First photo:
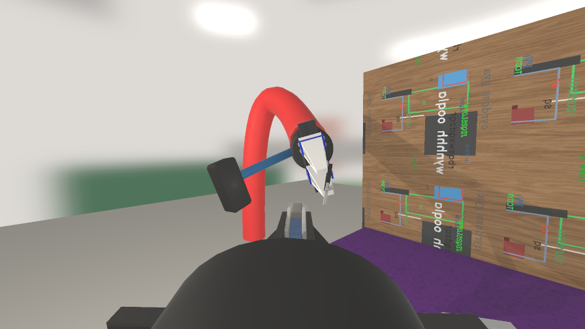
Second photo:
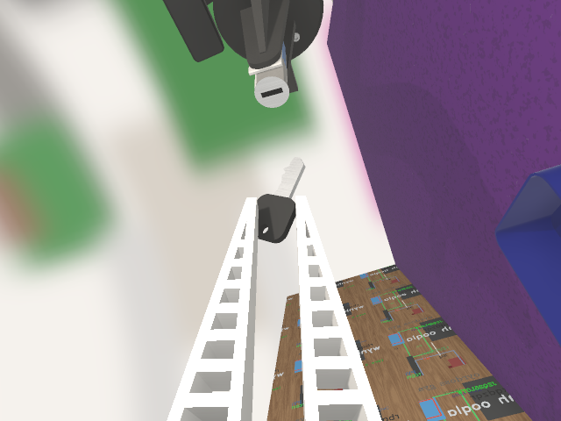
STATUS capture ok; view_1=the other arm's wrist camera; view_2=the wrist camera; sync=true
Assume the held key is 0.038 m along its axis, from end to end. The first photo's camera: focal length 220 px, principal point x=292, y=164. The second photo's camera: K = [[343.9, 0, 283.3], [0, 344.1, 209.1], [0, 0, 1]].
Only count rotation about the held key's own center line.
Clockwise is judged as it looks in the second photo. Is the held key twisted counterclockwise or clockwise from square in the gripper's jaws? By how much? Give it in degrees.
Counterclockwise, 26 deg
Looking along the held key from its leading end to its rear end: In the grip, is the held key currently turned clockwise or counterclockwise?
Clockwise
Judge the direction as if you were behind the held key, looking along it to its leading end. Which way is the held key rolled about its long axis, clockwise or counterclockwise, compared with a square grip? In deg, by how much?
Counterclockwise, 26 deg
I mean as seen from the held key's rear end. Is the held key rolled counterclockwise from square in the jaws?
Yes
